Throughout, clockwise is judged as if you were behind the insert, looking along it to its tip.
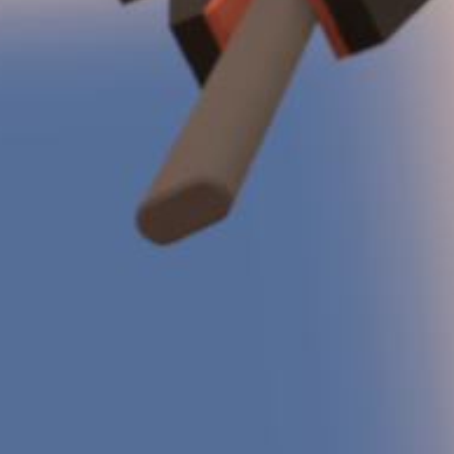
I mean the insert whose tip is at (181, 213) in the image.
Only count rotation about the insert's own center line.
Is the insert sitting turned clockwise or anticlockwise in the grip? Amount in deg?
4.8 deg clockwise
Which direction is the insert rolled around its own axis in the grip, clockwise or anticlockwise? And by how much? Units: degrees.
4.8 deg clockwise
